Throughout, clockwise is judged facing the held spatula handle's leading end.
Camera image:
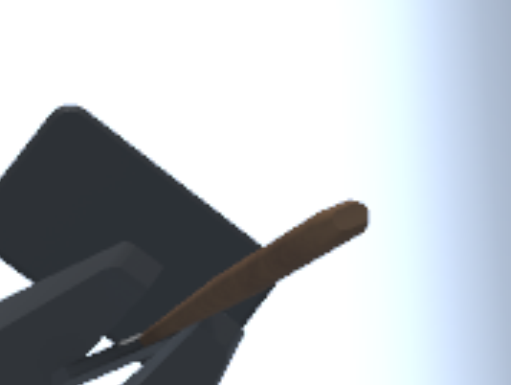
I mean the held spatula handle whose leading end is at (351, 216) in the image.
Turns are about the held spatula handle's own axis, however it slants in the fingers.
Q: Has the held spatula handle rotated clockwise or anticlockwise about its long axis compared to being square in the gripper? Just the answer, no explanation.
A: Clockwise

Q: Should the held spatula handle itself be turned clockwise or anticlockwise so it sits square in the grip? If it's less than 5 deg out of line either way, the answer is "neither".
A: Anticlockwise
